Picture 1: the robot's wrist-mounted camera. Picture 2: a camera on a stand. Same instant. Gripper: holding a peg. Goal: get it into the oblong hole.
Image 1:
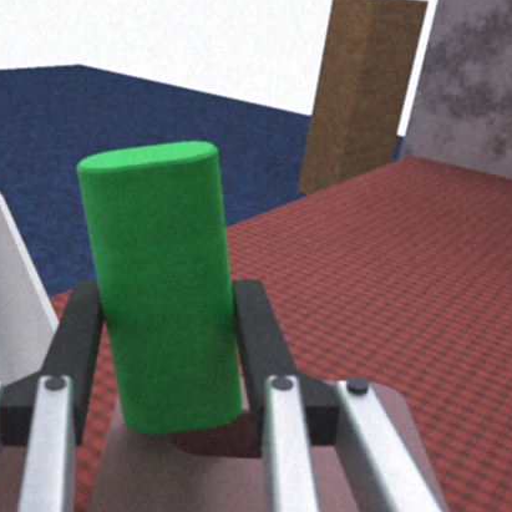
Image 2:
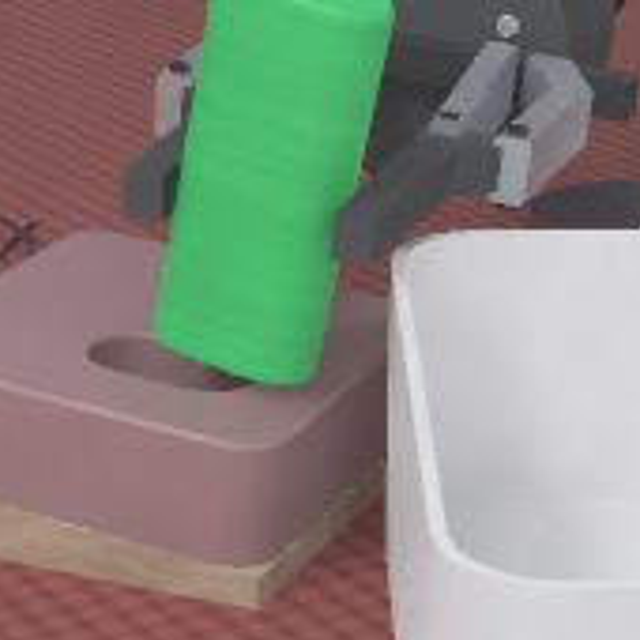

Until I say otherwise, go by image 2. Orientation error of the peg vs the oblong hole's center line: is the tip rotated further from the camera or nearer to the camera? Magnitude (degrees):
further, 3.6 degrees
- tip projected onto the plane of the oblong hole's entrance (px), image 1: [182, 428]
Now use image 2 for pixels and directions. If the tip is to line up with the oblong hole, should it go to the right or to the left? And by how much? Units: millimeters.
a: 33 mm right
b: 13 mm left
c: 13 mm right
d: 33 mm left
b
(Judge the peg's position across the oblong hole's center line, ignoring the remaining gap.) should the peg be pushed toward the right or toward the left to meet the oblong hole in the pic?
toward the left
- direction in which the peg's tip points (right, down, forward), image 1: [0.13, 0.90, 0.41]
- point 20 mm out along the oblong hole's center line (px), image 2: [177, 267]
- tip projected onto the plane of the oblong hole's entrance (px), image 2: [232, 377]
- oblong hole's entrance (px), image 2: [171, 360]
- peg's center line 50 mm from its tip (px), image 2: [280, 115]
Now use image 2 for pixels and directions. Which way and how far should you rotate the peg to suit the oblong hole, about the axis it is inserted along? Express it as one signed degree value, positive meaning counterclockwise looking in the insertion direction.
-4.8°
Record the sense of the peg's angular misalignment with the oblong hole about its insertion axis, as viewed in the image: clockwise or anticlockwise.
anticlockwise
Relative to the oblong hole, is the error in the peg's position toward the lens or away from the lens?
Toward the lens
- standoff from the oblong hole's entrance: 5 mm
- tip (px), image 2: [234, 353]
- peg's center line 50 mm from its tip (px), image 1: [159, 250]
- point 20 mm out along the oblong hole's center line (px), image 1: [234, 372]
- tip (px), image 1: [182, 413]
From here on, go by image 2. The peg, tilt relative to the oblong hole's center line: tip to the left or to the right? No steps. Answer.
left
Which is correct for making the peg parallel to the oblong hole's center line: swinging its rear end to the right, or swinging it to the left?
left
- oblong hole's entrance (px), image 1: [231, 431]
